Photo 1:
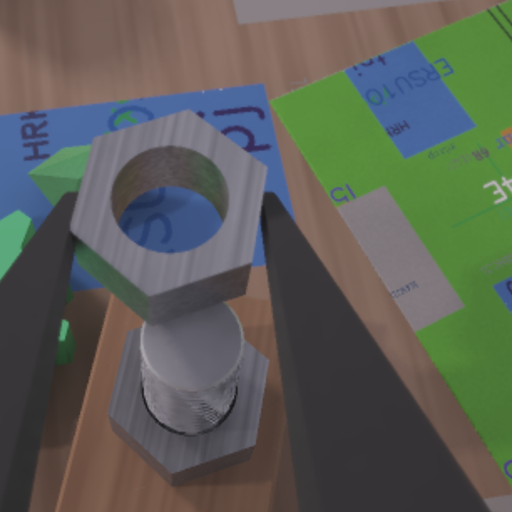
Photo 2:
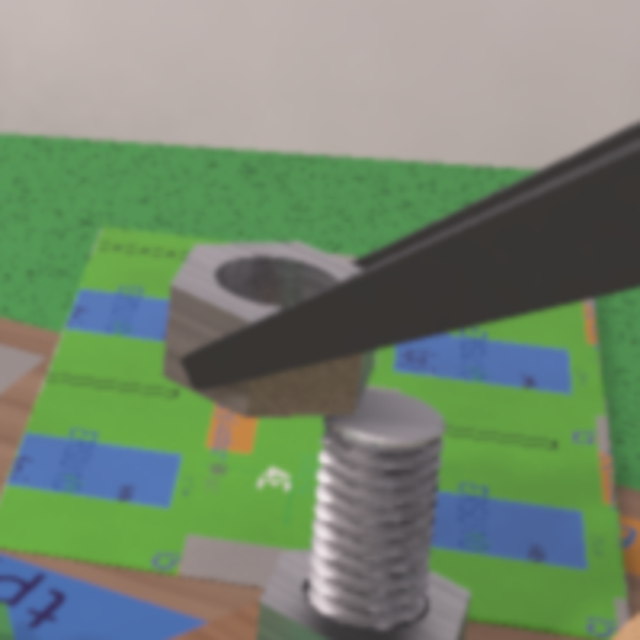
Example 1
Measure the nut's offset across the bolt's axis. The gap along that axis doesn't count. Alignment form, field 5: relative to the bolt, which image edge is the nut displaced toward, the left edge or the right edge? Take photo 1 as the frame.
Left edge

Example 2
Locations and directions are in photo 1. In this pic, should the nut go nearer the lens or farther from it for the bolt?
Nearer

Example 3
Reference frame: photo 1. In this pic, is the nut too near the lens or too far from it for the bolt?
Too far

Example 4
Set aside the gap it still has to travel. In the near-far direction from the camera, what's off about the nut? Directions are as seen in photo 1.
It's too far from the camera.
